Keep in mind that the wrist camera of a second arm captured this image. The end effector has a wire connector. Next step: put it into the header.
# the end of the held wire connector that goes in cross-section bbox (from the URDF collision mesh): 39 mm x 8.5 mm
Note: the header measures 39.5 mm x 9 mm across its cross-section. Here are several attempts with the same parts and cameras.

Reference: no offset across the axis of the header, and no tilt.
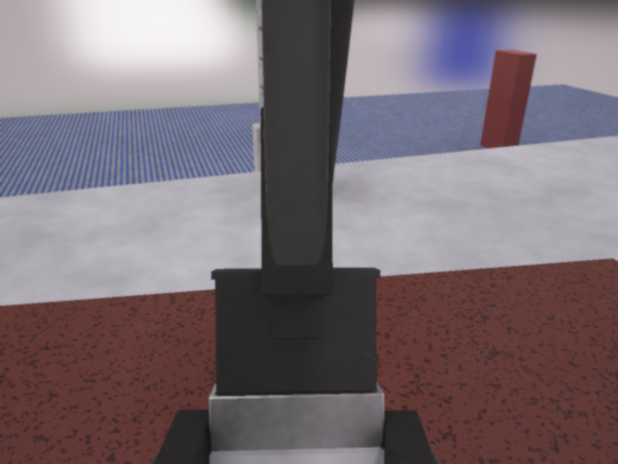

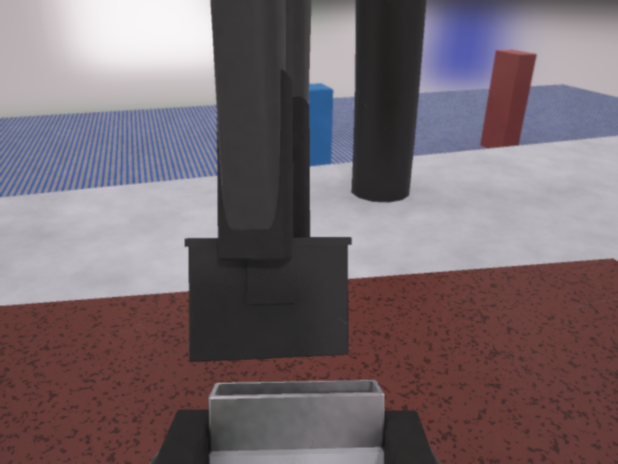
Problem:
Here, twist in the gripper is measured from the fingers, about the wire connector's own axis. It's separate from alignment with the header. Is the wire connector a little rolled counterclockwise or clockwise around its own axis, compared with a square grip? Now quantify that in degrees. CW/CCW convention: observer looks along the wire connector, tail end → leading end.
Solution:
Counterclockwise, 19°
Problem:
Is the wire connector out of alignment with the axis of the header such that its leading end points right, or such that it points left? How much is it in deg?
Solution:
0°
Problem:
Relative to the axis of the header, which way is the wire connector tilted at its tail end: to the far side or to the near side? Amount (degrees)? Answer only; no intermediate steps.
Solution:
0°
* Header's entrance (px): (296, 387)

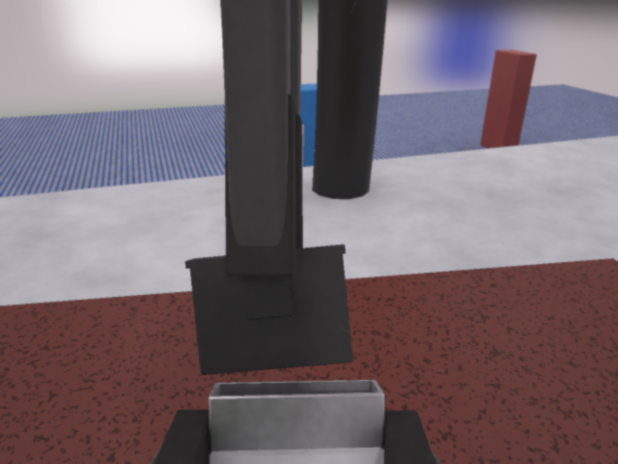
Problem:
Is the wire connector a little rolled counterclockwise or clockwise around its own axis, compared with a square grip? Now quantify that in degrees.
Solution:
Counterclockwise, 2°
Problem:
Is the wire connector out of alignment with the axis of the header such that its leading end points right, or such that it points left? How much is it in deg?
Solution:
Right, 5°
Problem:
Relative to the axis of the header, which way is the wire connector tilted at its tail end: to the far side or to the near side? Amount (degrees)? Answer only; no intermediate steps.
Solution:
Near side, 1°
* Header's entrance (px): (296, 387)

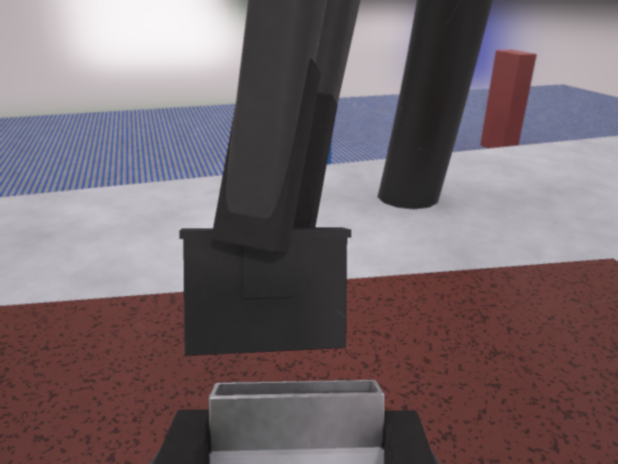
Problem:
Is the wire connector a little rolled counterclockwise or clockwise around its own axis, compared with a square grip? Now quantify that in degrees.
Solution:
Counterclockwise, 23°
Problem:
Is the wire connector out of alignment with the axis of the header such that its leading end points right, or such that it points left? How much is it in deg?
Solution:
0°
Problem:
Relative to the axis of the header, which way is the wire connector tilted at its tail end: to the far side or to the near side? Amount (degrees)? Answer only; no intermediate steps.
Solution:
Near side, 4°
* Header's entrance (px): (296, 387)

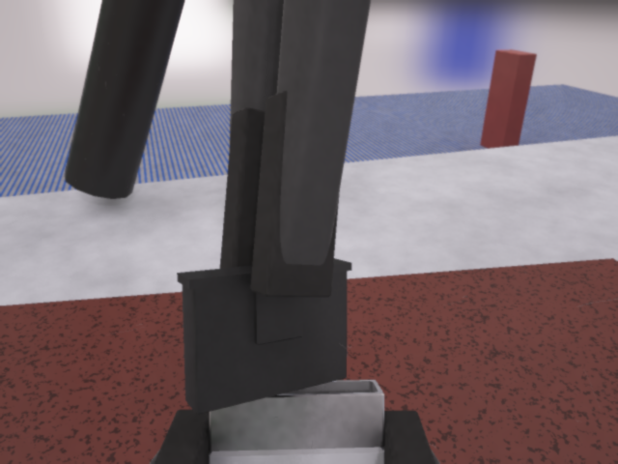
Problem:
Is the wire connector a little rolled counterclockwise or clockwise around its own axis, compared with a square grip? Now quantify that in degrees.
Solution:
0°
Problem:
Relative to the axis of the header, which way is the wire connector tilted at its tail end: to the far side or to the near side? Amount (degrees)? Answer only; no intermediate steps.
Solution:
Near side, 6°
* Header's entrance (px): (296, 387)

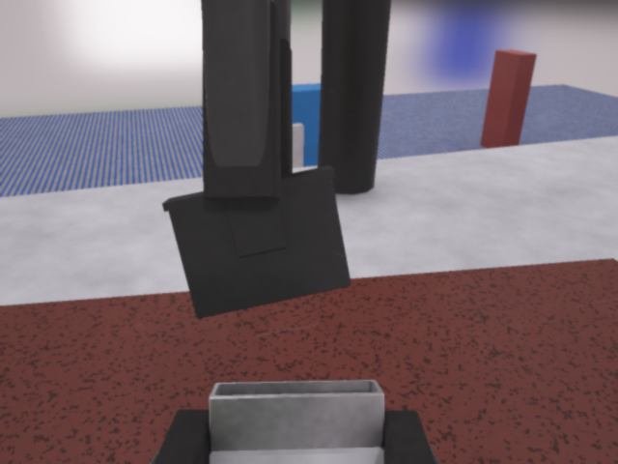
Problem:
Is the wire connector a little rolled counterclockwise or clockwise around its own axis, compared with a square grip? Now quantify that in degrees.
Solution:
Counterclockwise, 8°
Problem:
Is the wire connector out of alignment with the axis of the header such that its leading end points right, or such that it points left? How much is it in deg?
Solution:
Right, 11°
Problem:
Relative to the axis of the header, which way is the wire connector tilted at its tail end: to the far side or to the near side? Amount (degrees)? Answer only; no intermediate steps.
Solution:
Near side, 12°
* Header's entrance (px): (296, 387)

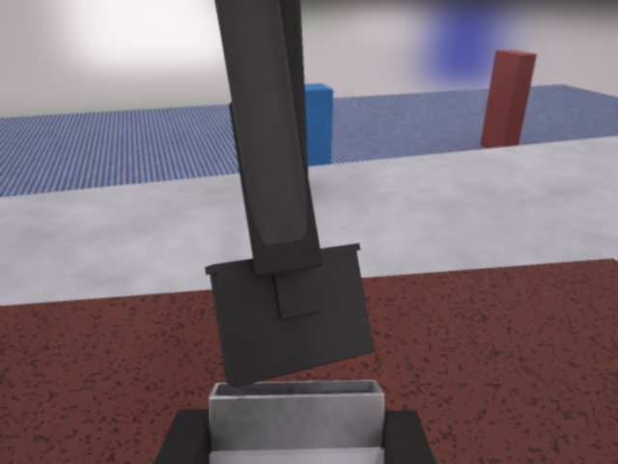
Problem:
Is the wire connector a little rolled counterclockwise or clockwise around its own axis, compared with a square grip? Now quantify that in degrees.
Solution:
Counterclockwise, 20°
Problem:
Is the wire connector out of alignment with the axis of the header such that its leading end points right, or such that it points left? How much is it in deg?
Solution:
Right, 9°
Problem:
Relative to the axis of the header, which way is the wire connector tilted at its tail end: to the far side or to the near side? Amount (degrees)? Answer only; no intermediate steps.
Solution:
Far side, 5°
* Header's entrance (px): (296, 387)

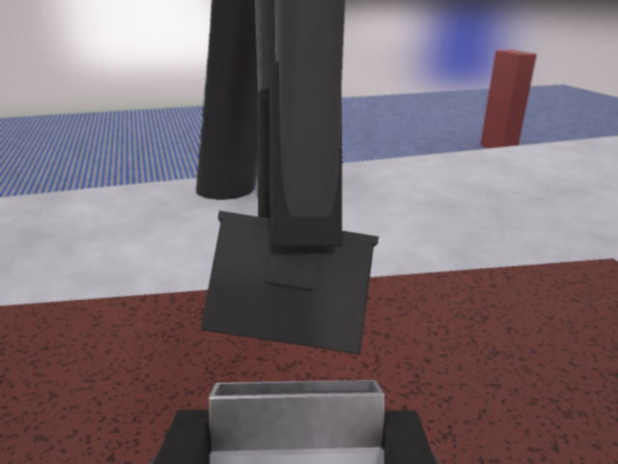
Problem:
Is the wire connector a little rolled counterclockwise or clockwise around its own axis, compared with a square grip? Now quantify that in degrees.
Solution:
Clockwise, 11°
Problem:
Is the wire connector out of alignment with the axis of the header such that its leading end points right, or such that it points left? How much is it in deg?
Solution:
Left, 9°
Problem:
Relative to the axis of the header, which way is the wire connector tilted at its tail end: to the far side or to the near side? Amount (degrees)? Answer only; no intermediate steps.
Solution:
Far side, 11°
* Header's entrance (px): (296, 387)
